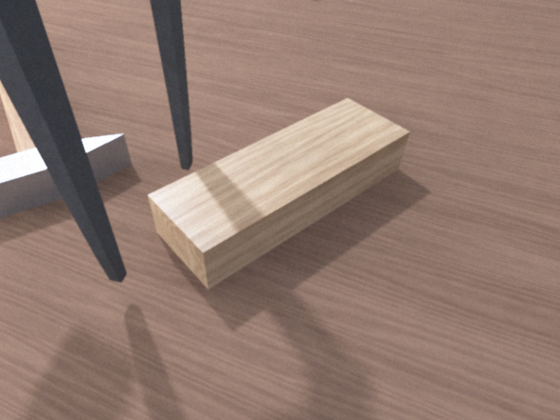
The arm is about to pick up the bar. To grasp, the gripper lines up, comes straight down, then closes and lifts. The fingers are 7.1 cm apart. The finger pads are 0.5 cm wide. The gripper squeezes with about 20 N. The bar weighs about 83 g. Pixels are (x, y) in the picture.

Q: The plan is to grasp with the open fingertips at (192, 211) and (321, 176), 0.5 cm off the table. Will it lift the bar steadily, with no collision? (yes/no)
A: no
